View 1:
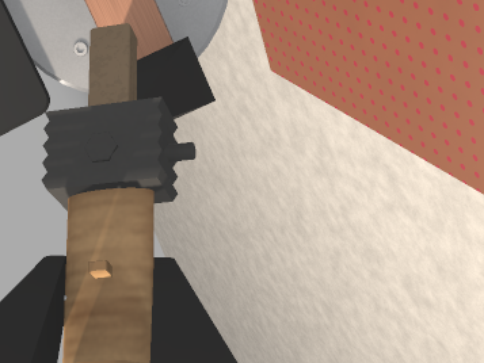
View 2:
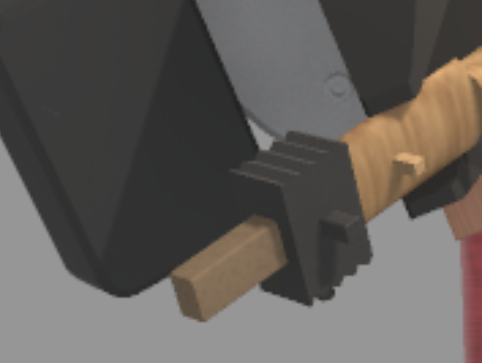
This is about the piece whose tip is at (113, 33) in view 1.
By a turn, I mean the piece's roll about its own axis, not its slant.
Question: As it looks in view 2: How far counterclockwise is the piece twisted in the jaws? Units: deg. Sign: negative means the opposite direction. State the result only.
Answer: -15
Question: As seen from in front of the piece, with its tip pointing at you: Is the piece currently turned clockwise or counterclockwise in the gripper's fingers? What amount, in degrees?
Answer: 15 deg clockwise
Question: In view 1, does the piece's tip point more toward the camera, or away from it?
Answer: Away
